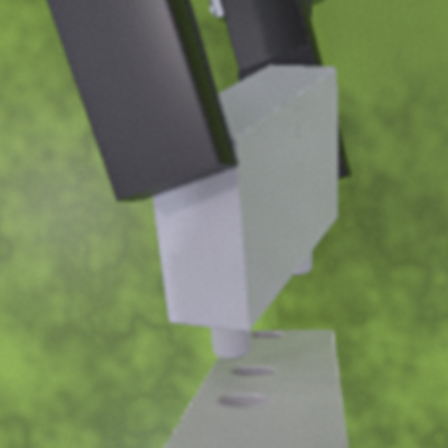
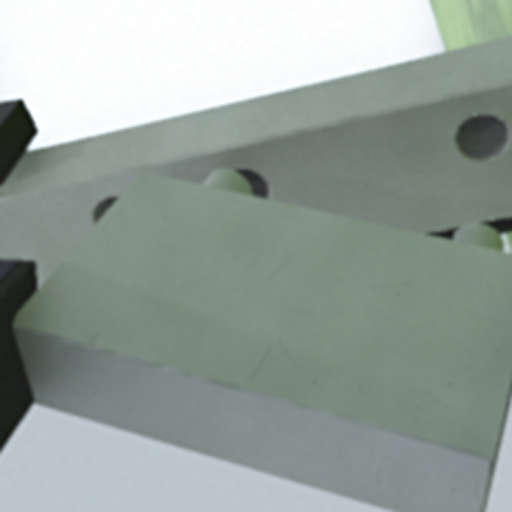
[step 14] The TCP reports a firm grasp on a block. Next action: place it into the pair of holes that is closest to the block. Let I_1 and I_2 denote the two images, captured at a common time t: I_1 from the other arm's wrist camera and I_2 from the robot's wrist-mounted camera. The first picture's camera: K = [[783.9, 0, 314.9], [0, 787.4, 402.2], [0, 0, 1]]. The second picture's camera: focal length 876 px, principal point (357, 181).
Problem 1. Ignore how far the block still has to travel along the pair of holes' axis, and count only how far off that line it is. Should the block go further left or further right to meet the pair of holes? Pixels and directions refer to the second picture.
right
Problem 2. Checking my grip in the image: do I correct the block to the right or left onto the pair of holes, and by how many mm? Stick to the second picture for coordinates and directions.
Right, 1 mm
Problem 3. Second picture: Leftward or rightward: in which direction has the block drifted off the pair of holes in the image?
Leftward
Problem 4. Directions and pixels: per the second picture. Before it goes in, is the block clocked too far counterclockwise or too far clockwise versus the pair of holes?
clockwise
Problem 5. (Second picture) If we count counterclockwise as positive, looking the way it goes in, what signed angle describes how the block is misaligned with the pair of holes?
-17°
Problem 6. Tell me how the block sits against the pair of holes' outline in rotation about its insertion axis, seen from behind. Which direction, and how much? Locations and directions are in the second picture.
Clockwise, 17 degrees
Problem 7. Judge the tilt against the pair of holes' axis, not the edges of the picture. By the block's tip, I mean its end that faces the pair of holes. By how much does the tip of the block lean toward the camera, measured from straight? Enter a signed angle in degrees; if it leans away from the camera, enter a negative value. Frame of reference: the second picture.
4°
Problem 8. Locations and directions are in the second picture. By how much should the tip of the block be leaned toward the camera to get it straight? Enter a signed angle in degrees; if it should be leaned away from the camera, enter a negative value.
-4°
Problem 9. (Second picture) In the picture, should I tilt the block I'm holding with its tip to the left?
Yes
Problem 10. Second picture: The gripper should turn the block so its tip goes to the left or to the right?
So the tip goes to the left.
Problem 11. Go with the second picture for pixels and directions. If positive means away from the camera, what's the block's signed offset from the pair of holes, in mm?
+3 mm
